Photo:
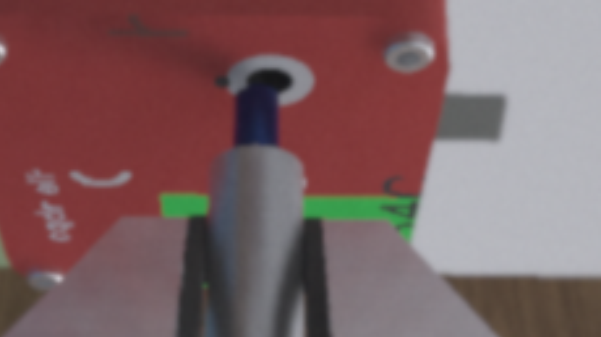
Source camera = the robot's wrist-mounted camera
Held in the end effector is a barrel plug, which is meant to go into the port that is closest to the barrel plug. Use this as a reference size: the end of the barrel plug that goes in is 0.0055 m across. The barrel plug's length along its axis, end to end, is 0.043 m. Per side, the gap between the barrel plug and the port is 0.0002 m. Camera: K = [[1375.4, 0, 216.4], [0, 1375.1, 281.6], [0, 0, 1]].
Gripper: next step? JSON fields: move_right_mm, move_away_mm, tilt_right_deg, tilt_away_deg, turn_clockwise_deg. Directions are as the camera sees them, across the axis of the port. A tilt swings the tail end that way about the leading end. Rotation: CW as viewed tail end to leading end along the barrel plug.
{"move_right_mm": 1.5, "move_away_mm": -0.1, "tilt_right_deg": 0, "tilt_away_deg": 0, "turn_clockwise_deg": 0}
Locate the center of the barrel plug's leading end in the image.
[256, 92]
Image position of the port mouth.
[269, 81]
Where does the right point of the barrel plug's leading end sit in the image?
[272, 92]
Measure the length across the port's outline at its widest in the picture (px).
48
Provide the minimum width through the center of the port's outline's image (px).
28
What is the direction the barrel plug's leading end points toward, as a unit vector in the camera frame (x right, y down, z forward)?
[0.03, -0.89, 0.45]
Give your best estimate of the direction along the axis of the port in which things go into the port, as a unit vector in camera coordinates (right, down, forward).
[0.03, -0.89, 0.45]
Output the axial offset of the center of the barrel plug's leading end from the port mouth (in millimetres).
1.5
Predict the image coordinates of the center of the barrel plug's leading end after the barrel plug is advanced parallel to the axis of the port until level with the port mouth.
[257, 81]
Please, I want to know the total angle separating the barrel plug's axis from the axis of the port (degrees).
0.0
